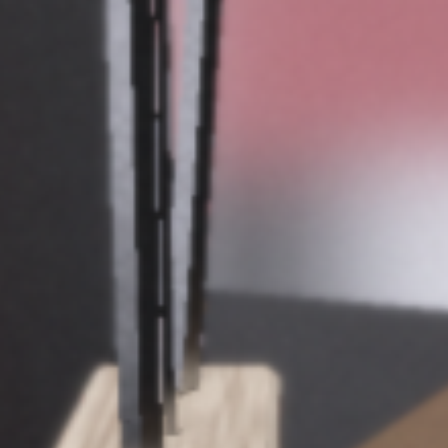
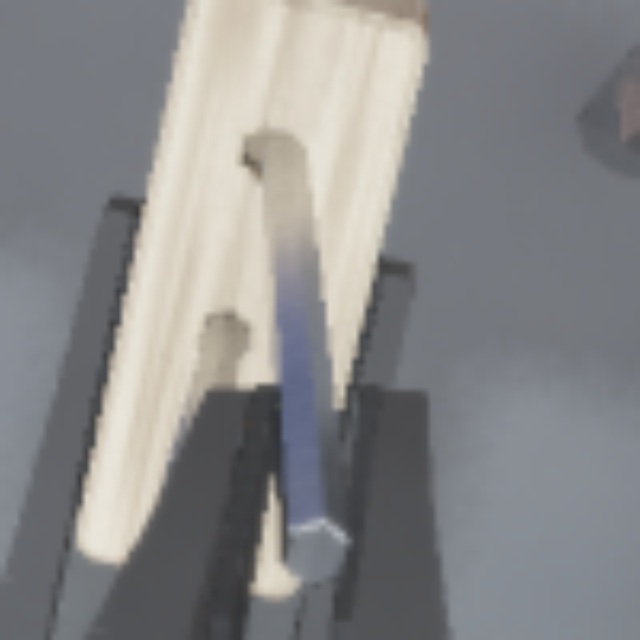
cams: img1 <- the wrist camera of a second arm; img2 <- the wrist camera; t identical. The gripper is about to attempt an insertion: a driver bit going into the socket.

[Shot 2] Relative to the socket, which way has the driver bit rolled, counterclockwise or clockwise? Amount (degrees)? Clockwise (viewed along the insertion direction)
Hard to tell from this view: somewhere between 20° clockwise and 12° counterclockwise. A closer look or another angle would help.
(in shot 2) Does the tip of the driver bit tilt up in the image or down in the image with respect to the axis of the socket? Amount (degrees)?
Up, 1°
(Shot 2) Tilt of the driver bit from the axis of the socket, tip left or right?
Left
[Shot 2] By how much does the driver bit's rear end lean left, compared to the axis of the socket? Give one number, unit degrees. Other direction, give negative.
-4
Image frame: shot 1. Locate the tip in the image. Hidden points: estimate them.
x=182, y=388
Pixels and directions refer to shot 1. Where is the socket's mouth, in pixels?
x=168, y=392
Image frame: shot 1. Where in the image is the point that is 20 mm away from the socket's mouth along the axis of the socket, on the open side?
x=163, y=178
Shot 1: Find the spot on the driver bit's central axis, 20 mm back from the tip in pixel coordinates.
x=194, y=175
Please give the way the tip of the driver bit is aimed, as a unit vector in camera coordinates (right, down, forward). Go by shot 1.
[-0.07, 0.95, 0.29]
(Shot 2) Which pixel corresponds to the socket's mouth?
x=266, y=155
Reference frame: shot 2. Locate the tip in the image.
x=283, y=153
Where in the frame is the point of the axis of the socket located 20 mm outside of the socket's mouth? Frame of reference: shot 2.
x=249, y=215
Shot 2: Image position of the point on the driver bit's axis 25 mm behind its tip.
x=290, y=238
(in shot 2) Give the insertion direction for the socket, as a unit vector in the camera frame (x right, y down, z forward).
[-0.05, -0.32, 0.95]
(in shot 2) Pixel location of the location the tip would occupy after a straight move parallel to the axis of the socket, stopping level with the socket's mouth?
x=283, y=153
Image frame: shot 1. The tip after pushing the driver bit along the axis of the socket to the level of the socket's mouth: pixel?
x=182, y=390
